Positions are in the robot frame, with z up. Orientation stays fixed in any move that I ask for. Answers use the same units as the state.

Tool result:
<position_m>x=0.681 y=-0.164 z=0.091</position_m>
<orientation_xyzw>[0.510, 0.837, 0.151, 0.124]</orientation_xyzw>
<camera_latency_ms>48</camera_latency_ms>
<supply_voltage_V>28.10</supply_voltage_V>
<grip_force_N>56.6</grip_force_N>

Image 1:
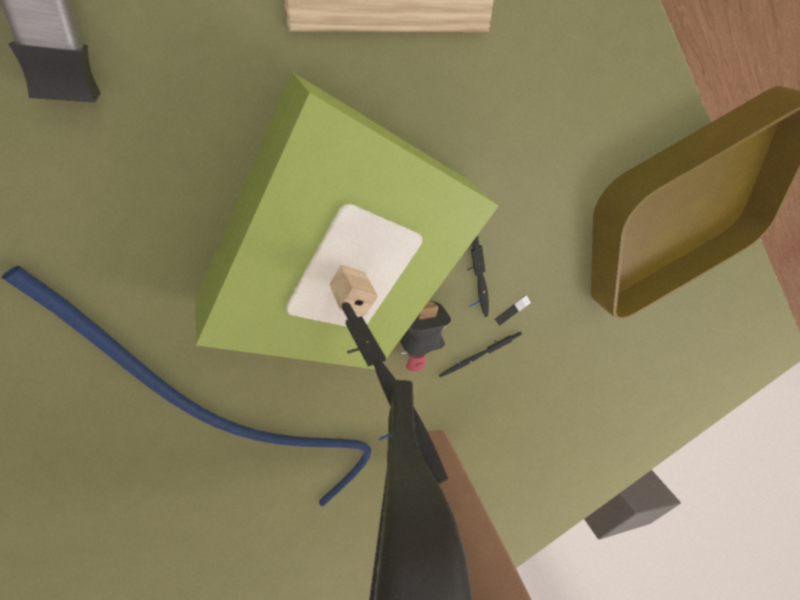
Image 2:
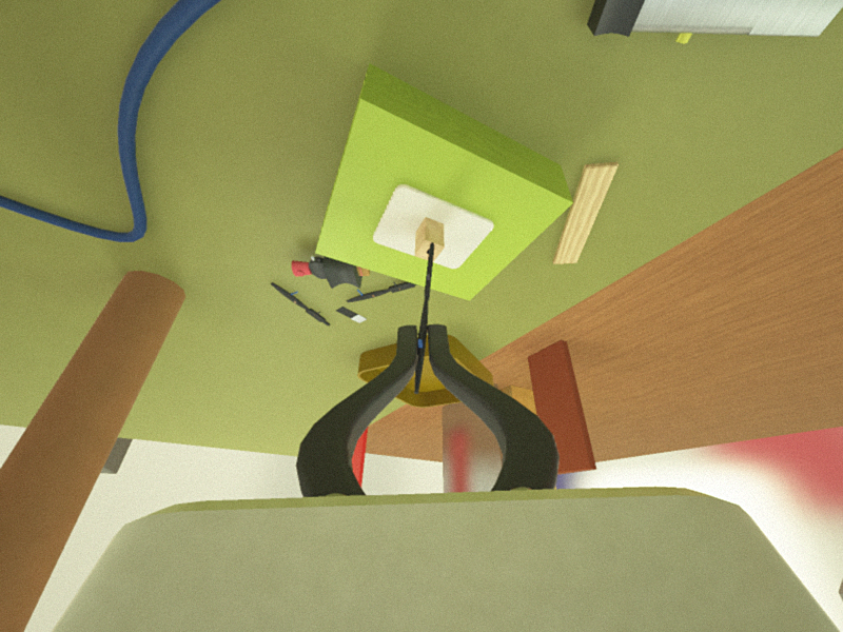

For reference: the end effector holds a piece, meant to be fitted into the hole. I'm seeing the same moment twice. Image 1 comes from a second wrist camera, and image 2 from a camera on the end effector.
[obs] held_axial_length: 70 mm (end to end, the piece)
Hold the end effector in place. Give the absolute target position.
x=0.681 y=-0.164 z=0.091
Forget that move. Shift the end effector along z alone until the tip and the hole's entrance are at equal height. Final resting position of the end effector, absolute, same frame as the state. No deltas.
x=0.681 y=-0.164 z=0.090
